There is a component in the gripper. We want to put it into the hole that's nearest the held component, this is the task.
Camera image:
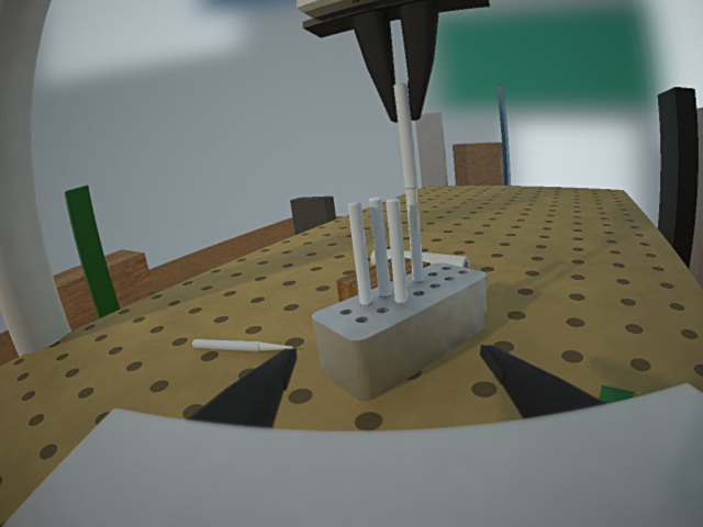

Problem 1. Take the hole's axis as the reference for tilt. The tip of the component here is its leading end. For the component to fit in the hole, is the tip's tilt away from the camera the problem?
No
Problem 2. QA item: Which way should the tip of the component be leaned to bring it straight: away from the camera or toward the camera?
The tip should be leaned 2° away from the camera.
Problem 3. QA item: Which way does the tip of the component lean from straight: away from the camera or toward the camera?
The tip leans 2° toward the camera.
